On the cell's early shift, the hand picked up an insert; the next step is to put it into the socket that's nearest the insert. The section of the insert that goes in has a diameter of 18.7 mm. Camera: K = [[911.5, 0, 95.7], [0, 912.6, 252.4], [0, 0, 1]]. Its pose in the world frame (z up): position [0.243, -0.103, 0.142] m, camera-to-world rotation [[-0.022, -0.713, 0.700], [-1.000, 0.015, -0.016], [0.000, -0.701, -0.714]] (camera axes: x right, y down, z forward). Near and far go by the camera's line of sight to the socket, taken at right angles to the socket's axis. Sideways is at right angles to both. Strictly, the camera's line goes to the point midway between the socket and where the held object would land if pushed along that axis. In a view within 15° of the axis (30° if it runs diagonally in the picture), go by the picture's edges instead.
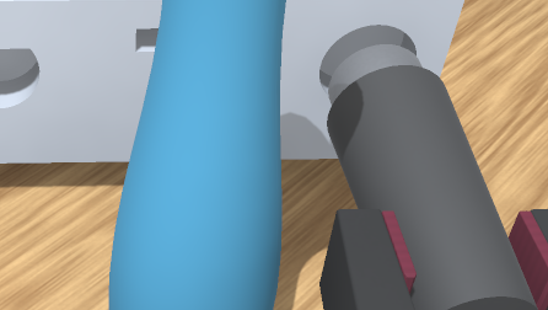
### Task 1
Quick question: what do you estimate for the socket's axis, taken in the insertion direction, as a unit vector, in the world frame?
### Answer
[1.00, 0.00, 0.00]
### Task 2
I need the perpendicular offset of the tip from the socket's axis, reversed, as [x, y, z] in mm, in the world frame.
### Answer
[0.0, 0.2, 0.2]
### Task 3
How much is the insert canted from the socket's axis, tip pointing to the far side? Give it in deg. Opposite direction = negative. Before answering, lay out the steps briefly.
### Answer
Tip at [373, 80]
50 mm back along its center line: [450, 270]
If it were straight, that would be at [444, 256]
The difference has a component of 15.8 px to the far side
At about 3.88 px/mm, that's 15.8 / 3.88 = 4.1 mm
Its back end leans asin(4.1 / 50) = 5° that way, so its tip points to the near side
Final answer: -5
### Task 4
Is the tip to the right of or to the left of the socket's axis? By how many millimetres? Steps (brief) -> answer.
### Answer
Tip at [373, 80], socket at [367, 66]
Gap along the axis ≈ 4.3 mm
Pushed straight in, it lands at [368, 67]
Its miss has a component of 0.4 px right
Scale that way ≈ 5.14 px/mm
Offset = 0.4 / 5.14 = 0.1 mm
Final answer: 0.1 mm right
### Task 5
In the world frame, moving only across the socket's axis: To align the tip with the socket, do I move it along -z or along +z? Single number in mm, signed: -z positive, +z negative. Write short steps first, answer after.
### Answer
Move right ≈ -0.1 mm, along [0.00, -0.87, 0.49]
Move to the far side ≈ -0.3 mm, along [0.00, -0.49, -0.87]
z: -0.1 × 0.49 + -0.3 × -0.87 = 0.2 mm
Final answer: -0.2
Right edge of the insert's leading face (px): [416, 61]
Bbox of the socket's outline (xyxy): [319, 25, 416, 105]
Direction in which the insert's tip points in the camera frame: [-0.06, -0.76, 0.65]
